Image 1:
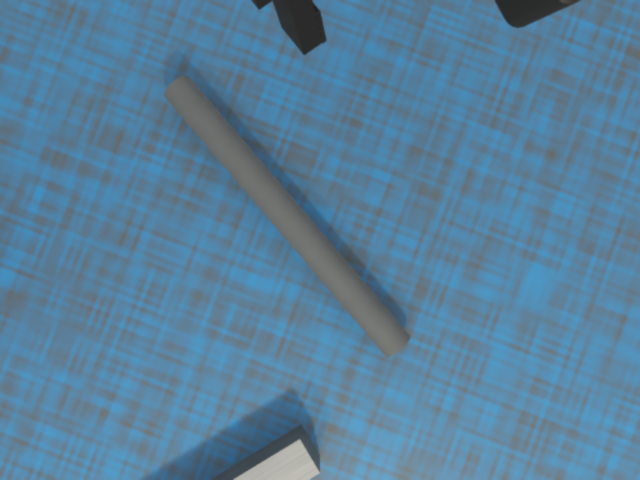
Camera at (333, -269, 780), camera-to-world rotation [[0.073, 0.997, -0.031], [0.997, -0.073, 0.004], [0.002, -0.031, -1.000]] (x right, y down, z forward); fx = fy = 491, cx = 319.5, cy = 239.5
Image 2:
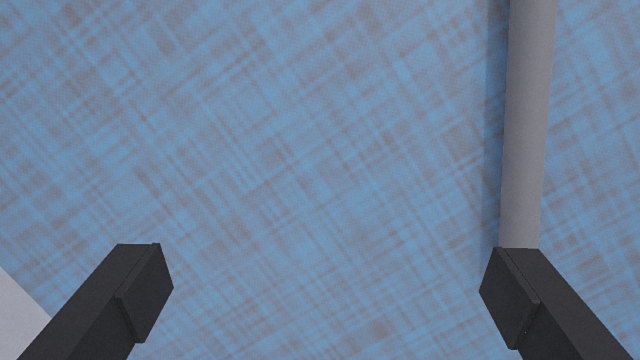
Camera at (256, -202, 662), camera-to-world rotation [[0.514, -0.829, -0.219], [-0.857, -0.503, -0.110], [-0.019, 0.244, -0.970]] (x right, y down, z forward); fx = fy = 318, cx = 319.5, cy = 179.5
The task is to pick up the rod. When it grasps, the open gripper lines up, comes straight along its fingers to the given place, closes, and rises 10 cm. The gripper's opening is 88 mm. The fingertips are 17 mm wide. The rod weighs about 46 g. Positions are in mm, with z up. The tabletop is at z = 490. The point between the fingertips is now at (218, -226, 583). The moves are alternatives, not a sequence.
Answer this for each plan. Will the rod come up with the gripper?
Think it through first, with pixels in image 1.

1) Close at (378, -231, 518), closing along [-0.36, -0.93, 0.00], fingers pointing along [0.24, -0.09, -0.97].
Open fingertips: (317, 309) and (475, 358)
Their height above the table: 28 mm
Way in: clear.
Between the pads: nothing. They close 8 mm short of it.
Answer: No

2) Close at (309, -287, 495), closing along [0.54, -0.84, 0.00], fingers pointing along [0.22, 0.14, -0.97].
Open fingertips: (223, 261) and (344, 171)
Their height above the table: 5 mm
Way in: clear.
The fingers overlap it by 16 mm from their tips.
Width at the pads: 18 mm
Once gripped, the pads press on it head-on.
Weight: about 46 g
Center of mass: (286, 215)
The pads can hold that.
Answer: Yes
